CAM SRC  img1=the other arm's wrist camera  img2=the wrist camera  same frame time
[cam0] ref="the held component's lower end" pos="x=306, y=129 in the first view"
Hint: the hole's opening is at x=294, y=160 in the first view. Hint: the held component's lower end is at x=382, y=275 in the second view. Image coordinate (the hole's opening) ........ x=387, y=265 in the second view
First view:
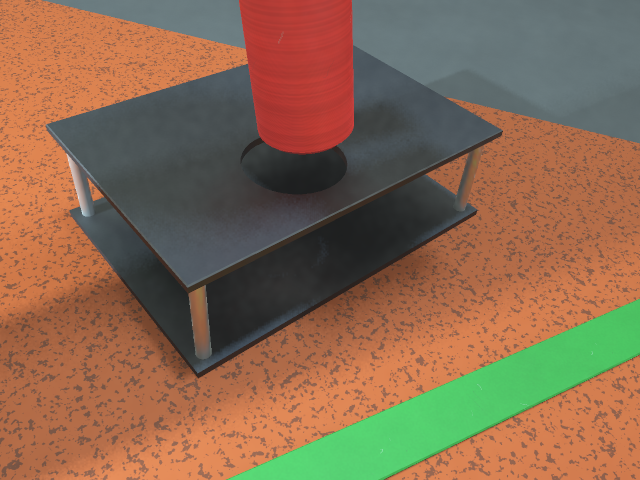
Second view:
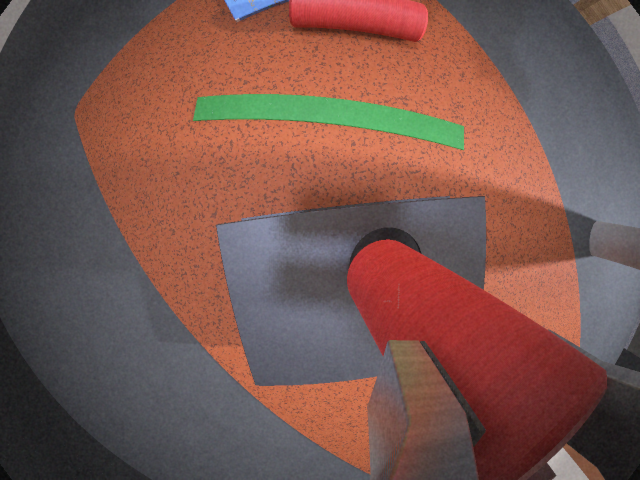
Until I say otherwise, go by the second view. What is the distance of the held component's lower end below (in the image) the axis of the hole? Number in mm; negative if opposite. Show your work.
Tip at x=382, y=275, hole at x=387, y=265
Gap along the axis ≈ 10.1 mm
Pushed straight in, it lands at x=376, y=268
Its miss has a component of 2.6 px down in the image
Scale that way ≈ 2.08 px/mm
Offset = 2.6 / 2.08 = 1.2 mm
=> 1.2
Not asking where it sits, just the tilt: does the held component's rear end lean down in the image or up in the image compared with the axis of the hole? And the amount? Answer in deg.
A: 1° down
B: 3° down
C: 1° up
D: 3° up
B
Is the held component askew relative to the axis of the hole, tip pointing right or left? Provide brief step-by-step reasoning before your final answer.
Tip at x=382, y=275
50 mm back along its center line: x=446, y=342
If it were straight, that would be at x=430, y=335
The difference has a component of 19.0 px right
At about 3.53 px/mm, that's 19.0 / 3.53 = 5.4 mm
Its rear end leans asin(5.4 / 50) = 6° that way, so its tip points left
=> Left
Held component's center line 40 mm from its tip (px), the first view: x=296, y=10
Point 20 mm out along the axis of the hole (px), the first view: x=296, y=108
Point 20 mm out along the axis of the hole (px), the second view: x=400, y=279
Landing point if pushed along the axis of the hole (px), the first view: x=304, y=155
